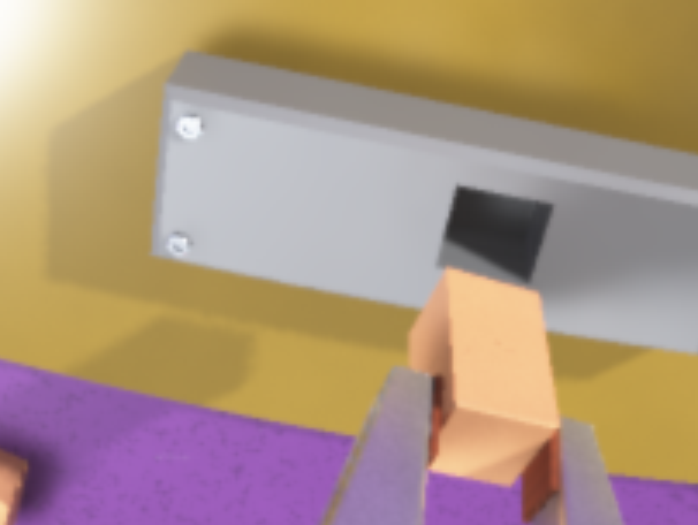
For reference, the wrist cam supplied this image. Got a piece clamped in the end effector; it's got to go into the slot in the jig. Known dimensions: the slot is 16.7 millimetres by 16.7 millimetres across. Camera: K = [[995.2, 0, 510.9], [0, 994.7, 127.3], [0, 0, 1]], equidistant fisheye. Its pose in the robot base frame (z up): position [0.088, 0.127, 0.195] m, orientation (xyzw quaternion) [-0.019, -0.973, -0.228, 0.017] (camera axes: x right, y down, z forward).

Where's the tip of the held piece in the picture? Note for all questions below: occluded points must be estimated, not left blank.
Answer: [473, 311]

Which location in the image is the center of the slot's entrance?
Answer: [493, 236]

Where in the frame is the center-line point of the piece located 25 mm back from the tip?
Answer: [483, 431]

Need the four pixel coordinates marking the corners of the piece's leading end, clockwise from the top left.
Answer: [448, 268], [534, 292], [495, 352], [412, 330]

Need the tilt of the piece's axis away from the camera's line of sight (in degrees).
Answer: 45.3°

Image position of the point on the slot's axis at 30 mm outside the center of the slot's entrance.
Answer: [499, 347]

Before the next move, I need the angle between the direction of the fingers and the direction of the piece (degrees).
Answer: 5.7°

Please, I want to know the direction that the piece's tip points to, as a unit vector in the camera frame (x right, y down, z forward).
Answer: [-0.09, -0.57, 0.82]

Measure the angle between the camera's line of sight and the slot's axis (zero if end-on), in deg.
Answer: 32.6°

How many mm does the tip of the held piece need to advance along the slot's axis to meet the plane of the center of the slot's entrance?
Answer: 12 mm

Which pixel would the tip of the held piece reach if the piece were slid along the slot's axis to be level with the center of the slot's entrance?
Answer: [472, 271]

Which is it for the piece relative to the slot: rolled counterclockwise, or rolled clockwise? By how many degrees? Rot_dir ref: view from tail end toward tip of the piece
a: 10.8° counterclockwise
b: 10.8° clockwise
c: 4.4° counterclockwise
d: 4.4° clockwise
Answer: b

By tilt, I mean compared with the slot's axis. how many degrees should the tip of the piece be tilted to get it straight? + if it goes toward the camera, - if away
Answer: -8.4°

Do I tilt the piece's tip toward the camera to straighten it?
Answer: No.

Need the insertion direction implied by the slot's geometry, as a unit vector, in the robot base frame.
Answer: [0.00, 0.00, -1.00]

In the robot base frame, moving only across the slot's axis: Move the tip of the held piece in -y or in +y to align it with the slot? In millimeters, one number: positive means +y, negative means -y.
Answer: -7

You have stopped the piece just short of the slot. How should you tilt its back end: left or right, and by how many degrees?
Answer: Left, 2.6°

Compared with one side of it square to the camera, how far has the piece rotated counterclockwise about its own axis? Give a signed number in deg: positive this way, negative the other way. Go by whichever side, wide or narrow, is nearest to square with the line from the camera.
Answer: -27.3

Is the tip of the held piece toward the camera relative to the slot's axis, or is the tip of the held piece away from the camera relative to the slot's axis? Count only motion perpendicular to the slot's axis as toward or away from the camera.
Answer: Away

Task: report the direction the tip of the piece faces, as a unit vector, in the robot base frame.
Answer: [0.04, -0.15, -0.99]

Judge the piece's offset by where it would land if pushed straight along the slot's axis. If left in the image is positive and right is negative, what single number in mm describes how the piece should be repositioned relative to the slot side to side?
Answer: -4 mm

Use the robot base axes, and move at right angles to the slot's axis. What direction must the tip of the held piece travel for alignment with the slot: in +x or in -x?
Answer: -x

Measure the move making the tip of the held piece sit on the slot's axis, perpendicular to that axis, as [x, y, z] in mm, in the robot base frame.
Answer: [-4.0, -7.1, 0.0]
